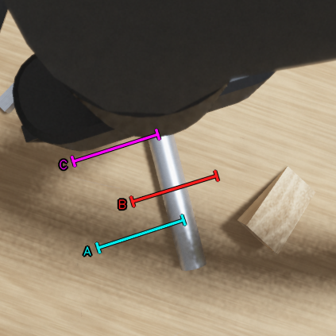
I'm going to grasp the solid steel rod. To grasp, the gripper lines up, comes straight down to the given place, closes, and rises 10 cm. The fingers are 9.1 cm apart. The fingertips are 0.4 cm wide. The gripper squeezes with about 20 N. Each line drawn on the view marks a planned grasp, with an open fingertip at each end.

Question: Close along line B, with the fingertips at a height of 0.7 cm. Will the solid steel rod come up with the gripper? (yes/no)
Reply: yes
